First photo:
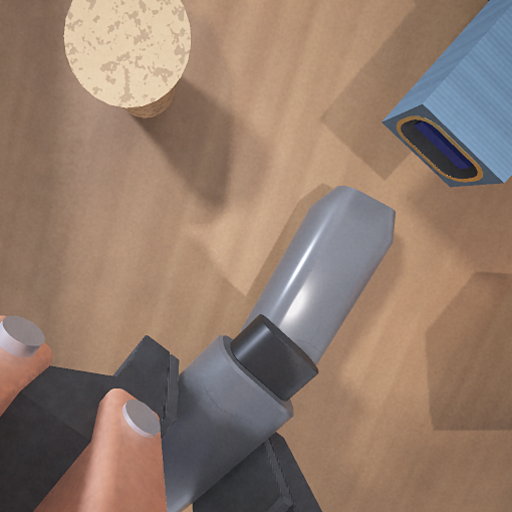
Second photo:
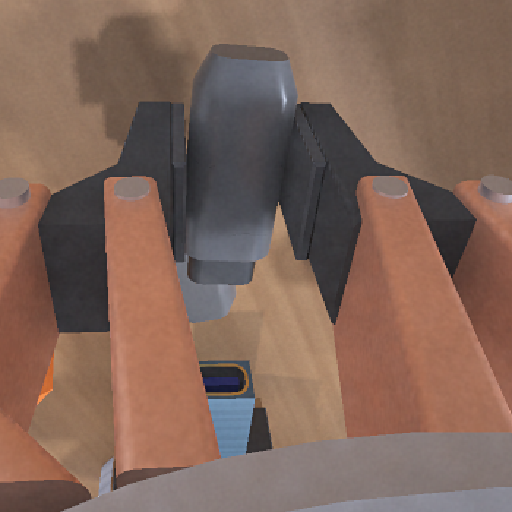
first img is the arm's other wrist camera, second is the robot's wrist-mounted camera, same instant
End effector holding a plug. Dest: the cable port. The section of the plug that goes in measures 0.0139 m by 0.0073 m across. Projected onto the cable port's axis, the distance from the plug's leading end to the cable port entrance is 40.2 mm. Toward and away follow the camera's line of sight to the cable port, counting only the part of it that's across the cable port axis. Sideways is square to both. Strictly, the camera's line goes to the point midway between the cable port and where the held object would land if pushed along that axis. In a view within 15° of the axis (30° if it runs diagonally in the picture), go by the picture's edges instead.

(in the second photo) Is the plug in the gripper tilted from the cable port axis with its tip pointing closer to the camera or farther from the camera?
closer
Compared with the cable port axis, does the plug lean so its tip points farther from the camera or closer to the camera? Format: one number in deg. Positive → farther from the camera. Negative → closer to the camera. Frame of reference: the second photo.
-4
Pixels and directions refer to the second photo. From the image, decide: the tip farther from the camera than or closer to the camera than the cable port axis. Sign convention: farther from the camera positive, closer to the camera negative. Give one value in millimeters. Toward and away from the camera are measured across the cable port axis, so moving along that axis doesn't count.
-3.7
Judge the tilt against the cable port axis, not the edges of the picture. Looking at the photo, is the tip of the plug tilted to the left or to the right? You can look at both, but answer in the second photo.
To the left.
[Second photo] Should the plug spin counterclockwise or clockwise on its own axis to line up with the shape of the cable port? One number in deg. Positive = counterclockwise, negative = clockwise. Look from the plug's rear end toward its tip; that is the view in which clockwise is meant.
0
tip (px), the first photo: [289, 342]
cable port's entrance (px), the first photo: [437, 150]
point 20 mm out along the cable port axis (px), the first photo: [351, 242]
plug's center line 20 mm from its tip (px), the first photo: [211, 414]
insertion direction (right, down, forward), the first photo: [0.64, -0.75, -0.15]
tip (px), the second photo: [219, 273]
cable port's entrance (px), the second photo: [218, 379]
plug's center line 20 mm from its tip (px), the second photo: [230, 193]
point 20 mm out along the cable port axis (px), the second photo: [223, 326]
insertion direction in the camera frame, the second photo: [-0.06, 0.86, 0.51]
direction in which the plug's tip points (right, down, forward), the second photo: [-0.10, 0.88, 0.46]
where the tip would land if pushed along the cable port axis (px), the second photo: [208, 391]
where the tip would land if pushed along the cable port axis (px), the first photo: [464, 158]
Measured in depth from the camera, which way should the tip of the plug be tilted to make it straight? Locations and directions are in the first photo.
Away from the camera
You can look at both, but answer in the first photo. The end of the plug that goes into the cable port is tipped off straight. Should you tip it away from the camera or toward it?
away
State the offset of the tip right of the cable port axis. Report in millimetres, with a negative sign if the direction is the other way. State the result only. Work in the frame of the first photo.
3.8
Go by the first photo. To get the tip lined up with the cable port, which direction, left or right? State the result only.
left
